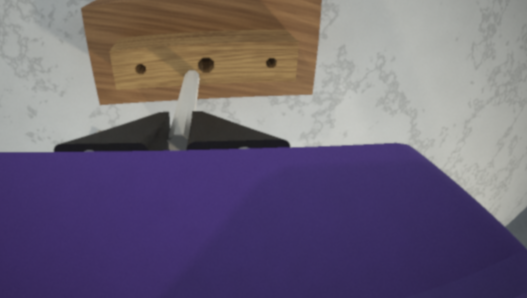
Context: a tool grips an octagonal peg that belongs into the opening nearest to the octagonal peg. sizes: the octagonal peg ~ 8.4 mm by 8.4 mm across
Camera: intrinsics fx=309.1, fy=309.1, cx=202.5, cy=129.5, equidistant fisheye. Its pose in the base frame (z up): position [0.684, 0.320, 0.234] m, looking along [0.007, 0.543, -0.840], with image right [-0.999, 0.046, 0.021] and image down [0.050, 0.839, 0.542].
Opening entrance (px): [206, 65]
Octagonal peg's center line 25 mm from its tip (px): [189, 90]
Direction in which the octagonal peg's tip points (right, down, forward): [0.03, -0.46, 0.89]
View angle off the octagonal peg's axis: 18 deg
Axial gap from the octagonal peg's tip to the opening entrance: 2.5 mm
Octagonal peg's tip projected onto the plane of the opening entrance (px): [192, 75]
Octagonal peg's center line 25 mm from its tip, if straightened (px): [191, 95]
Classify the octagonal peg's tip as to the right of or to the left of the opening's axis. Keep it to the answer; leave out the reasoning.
Left
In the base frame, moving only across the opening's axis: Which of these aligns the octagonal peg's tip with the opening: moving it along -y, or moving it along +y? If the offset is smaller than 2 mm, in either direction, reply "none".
-y
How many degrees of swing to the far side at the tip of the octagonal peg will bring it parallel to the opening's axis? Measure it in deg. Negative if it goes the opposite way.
-6
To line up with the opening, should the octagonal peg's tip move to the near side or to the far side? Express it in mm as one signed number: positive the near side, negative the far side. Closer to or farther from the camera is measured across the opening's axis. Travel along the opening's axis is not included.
6.4
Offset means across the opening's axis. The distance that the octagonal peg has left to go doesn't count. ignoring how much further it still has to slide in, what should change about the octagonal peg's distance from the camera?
make it closer
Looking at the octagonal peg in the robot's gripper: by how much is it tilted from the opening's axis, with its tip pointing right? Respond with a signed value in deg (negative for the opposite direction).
3
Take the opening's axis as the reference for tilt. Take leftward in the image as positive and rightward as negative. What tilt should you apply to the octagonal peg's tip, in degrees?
3°
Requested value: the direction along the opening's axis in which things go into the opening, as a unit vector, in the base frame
[0.00, 0.00, -1.00]
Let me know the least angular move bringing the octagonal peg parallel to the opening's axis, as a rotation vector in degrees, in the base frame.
[-6, -2, 0]
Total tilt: 6 deg
